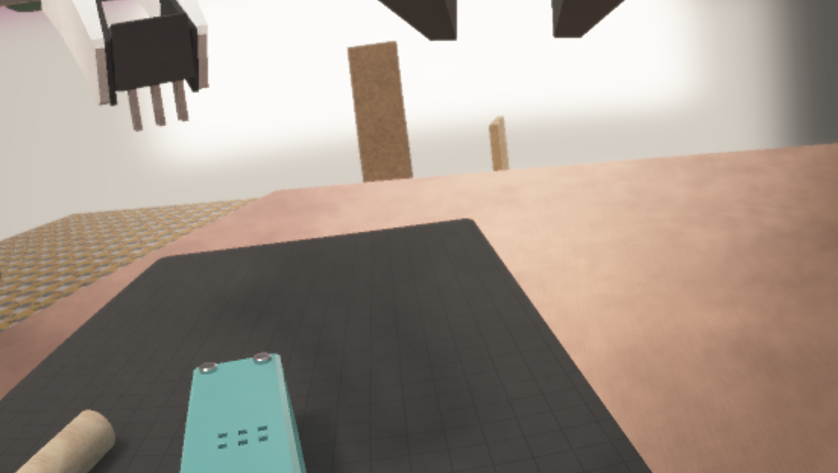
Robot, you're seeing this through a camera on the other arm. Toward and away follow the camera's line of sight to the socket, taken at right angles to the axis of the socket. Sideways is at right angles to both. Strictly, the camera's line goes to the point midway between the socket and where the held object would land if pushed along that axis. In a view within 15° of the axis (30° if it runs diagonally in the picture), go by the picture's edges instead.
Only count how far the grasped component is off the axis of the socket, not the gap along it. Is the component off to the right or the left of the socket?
It's off to the left.
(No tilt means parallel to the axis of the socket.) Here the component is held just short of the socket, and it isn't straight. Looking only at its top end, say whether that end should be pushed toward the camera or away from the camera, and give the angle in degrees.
Away from the camera, 4°
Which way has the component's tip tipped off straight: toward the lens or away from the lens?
Away from the lens, by 4°.
